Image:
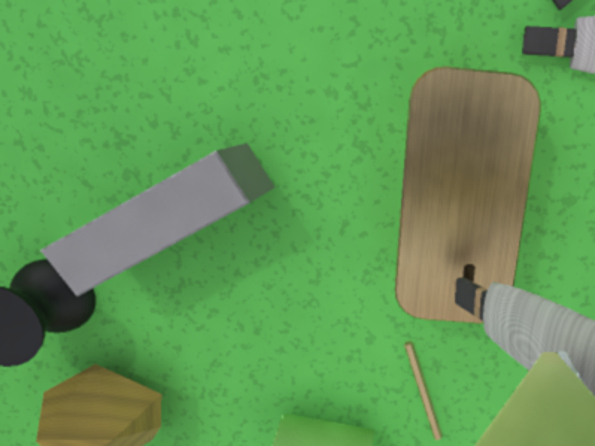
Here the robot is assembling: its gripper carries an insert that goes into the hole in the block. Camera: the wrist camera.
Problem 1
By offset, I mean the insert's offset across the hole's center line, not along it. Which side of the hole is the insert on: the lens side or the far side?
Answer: the lens side

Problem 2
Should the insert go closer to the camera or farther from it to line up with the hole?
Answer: Farther

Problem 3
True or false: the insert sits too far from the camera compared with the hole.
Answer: False

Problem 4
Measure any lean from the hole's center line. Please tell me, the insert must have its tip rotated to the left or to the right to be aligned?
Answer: To the right.

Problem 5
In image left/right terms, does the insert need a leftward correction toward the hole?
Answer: No

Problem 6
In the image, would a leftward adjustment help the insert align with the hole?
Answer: No
